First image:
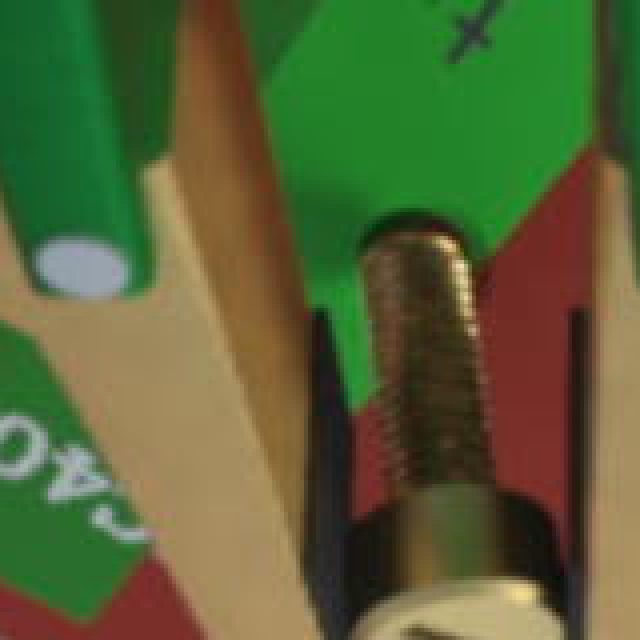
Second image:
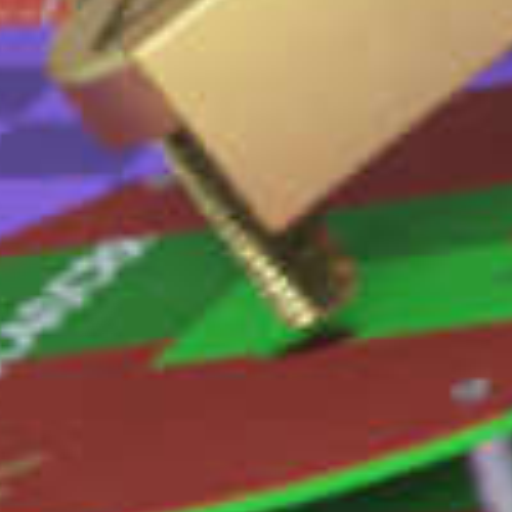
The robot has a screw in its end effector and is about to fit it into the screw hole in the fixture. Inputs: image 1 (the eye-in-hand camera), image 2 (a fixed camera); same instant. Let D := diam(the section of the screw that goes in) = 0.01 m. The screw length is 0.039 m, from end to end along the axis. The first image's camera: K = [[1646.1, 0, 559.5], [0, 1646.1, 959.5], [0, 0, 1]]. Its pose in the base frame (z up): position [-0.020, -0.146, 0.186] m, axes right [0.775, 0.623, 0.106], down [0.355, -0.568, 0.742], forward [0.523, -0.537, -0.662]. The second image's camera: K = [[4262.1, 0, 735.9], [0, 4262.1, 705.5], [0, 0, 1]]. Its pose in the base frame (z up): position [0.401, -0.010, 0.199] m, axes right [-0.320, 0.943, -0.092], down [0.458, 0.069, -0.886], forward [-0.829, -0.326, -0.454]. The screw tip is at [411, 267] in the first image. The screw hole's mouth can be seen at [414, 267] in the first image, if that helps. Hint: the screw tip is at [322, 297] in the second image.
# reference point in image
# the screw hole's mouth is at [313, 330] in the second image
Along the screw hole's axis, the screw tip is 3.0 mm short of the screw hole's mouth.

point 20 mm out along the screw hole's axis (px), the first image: [403, 403]
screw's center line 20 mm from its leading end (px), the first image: [437, 457]
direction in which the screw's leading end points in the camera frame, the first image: [-0.14, -0.95, 0.27]
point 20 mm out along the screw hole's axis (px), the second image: [257, 151]
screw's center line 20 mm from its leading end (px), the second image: [219, 153]
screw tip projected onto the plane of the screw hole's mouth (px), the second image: [330, 324]
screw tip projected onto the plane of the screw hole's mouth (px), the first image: [413, 248]
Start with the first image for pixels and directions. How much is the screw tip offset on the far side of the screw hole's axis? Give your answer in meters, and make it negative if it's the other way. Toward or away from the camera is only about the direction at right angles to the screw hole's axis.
-0.0019
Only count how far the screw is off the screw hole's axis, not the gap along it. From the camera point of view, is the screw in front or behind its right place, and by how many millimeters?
In front, 1.9 mm
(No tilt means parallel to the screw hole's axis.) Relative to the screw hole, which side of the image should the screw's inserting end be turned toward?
Right
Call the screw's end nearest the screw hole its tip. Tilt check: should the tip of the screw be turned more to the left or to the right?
right
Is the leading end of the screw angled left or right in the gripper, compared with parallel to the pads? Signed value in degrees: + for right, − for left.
-8
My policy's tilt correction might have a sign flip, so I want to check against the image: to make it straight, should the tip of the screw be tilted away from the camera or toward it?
The tip should be tilted away from the camera.
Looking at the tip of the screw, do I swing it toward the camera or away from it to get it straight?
Away
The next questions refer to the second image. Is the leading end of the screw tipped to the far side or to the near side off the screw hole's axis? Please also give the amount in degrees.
11° to the far side
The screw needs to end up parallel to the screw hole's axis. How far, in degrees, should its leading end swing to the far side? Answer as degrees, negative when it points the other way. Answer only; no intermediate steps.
-11
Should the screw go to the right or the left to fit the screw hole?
It should go to the left.
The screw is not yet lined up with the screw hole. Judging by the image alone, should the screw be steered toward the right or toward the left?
Toward the left
